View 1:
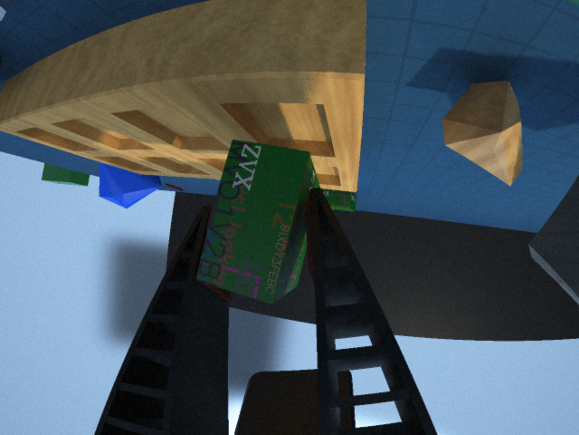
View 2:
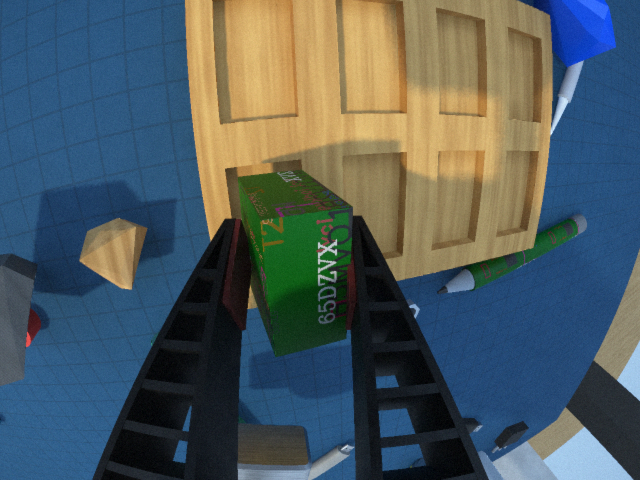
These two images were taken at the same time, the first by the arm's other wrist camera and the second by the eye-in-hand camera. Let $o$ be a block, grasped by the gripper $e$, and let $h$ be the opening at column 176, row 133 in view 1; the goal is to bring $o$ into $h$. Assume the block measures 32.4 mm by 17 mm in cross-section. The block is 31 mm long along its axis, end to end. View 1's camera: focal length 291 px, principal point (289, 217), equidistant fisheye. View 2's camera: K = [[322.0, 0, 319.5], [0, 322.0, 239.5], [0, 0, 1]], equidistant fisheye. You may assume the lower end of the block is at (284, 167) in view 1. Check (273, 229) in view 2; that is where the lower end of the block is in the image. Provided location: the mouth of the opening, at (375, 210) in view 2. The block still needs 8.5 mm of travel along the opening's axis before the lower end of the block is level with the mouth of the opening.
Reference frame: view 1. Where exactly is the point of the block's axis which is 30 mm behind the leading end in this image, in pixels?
(256, 280)
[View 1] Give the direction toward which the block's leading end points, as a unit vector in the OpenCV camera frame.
[0.24, -0.97, 0.08]
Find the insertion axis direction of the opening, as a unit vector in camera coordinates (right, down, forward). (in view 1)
[0.13, -0.99, 0.05]
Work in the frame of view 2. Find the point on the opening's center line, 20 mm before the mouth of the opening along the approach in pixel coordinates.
(405, 232)
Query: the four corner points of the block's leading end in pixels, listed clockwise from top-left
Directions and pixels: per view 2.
(237, 176), (301, 169), (304, 273), (249, 284)
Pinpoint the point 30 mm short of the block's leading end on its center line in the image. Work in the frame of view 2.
(309, 288)
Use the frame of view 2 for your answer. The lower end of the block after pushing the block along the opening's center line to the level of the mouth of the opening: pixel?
(270, 219)
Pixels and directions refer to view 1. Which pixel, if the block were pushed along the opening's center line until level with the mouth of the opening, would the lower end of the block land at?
(288, 136)
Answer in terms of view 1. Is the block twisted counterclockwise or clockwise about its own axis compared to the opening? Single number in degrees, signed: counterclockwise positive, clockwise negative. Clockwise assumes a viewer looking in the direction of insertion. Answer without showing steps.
-2
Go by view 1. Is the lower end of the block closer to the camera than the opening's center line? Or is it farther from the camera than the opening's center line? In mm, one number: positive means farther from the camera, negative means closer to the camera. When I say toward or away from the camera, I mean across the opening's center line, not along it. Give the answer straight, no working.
-14.4
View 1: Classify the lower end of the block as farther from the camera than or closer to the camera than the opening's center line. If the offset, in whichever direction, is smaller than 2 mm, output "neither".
Closer
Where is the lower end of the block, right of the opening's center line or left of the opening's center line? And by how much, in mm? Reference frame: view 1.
Right, 31.4 mm
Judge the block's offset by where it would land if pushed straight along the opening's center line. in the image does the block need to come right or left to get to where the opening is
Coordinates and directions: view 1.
left
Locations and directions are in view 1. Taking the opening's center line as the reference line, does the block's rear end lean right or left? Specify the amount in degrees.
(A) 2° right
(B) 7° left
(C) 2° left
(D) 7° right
B
